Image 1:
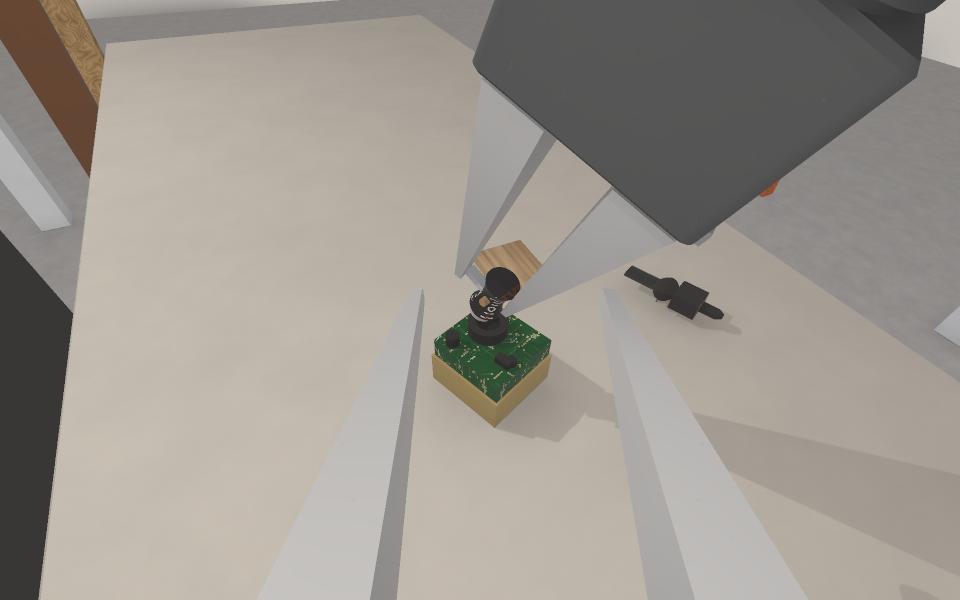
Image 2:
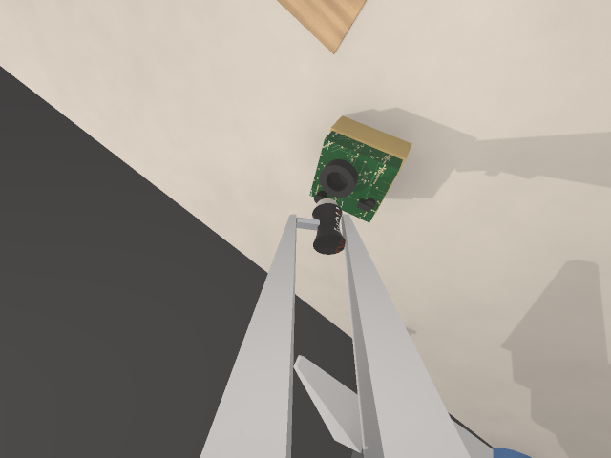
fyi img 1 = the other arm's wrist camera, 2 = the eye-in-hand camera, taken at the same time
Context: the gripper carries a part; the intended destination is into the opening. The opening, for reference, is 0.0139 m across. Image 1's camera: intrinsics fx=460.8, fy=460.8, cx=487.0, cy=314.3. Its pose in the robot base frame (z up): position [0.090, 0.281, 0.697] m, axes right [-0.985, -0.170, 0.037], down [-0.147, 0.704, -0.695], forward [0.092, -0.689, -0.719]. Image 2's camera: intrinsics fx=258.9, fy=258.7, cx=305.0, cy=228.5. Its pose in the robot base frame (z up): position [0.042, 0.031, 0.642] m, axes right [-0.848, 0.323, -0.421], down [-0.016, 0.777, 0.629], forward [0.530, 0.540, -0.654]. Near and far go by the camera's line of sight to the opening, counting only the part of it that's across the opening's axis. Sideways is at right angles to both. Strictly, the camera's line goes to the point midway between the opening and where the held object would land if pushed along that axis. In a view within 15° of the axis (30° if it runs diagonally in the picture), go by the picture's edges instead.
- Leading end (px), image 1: [481, 310]
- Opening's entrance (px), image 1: [488, 320]
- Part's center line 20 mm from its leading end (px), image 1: [495, 293]
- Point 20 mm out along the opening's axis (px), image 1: [489, 295]
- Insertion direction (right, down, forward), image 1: [-0.04, 0.69, 0.72]
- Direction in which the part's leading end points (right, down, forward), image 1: [-0.35, 0.41, 0.84]
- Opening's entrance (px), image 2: [336, 182]
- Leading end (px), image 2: [326, 206]
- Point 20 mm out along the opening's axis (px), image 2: [324, 199]
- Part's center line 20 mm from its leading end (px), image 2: [328, 230]
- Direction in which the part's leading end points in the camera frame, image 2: [0.00, -0.75, 0.66]
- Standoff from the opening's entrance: 1.56 cm
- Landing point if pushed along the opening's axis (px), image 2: [335, 192]
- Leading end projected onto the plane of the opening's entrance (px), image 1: [480, 329]
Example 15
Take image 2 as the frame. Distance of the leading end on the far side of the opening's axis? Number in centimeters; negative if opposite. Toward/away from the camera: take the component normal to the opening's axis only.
0.77
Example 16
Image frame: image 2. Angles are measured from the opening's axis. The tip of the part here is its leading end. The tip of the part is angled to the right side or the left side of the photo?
It is angled to the left side.
